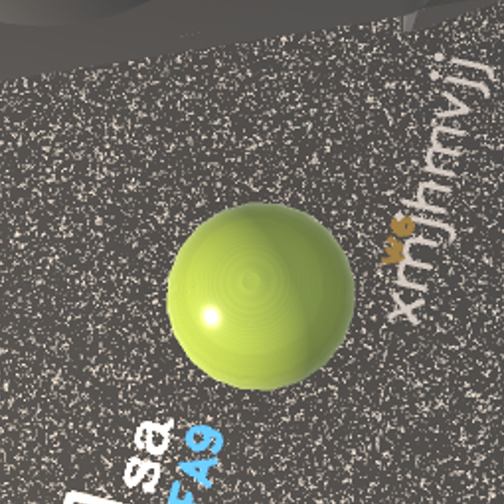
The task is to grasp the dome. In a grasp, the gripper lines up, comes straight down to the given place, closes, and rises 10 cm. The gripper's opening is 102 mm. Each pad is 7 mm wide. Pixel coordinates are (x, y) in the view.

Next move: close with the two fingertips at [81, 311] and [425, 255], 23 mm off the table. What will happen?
It slips out of the fingers as they lift.
